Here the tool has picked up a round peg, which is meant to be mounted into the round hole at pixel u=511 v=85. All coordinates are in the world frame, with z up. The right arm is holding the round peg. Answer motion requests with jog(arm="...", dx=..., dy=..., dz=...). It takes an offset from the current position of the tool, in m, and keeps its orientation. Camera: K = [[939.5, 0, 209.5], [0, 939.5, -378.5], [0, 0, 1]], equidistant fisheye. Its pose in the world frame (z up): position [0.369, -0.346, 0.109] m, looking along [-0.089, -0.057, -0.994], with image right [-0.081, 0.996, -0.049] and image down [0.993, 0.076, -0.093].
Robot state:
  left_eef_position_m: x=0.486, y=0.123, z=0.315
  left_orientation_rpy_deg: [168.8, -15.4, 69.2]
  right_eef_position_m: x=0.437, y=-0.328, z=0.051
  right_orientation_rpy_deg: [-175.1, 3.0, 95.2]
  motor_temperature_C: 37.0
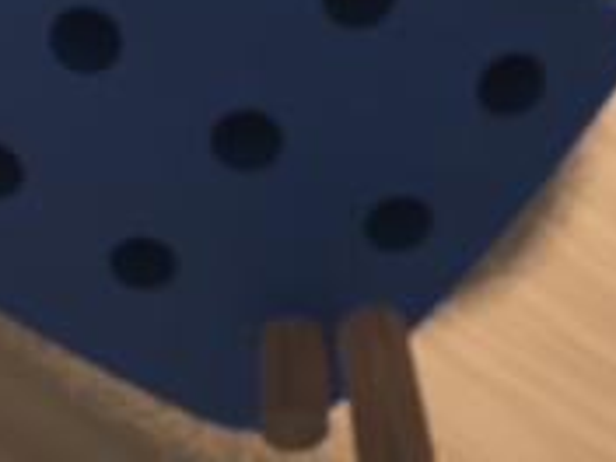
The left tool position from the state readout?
x=0.486, y=0.123, z=0.315

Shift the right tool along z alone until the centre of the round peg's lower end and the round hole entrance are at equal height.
jog(arm="right", dx=0.000, dy=0.000, dz=-0.008)

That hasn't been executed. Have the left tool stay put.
jog(arm="left", dx=0.000, dy=0.000, dz=0.000)
